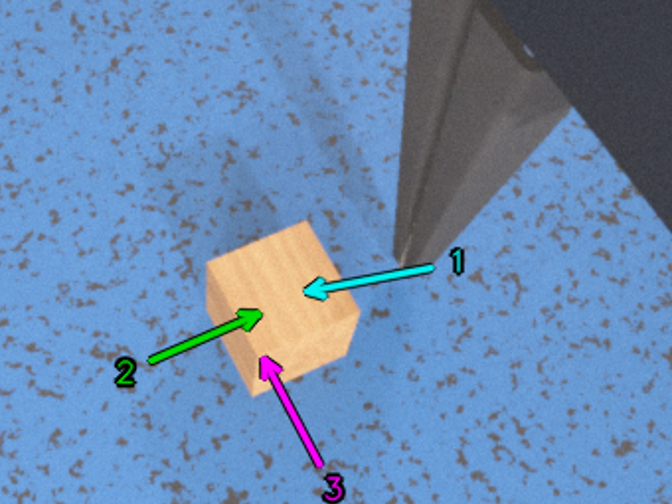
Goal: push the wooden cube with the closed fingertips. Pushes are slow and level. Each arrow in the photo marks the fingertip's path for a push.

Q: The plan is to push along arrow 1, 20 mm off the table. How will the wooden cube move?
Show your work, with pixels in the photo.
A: The push goes from [431, 267] to [307, 291].
In the photo, it goes mostly left.
The center of mass is at [278, 310]. Projected to the push's height, it's at [280, 301].
The push's line passes through the center of mass.
Pushing left, through the center of mass, slides it with almost no turn.
Answer: It slides along with almost no turn.
